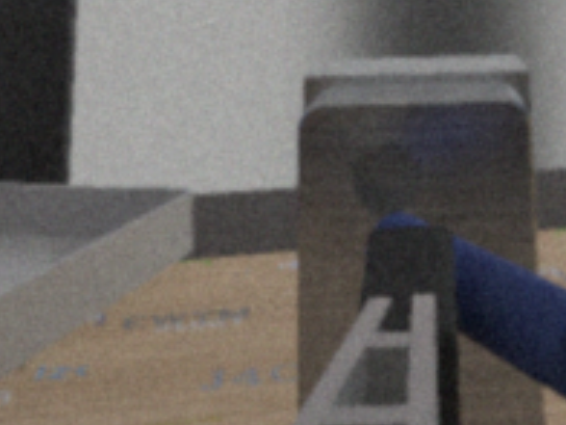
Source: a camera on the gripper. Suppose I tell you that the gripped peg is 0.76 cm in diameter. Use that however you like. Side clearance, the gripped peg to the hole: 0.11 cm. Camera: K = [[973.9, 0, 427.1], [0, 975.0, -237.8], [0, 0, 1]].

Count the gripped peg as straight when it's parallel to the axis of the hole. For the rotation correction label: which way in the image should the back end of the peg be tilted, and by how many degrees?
Left, 30°
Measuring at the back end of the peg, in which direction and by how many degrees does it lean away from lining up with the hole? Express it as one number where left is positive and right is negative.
-30°
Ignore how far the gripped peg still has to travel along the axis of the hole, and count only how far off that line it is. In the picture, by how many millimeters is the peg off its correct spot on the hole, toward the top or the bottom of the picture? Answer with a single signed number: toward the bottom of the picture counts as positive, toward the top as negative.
+1 mm
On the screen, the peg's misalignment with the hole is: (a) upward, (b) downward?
(b) downward
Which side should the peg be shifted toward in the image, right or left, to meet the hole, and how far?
Left, 3 mm
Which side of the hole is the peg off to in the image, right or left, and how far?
Right, 3 mm
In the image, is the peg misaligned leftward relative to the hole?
No
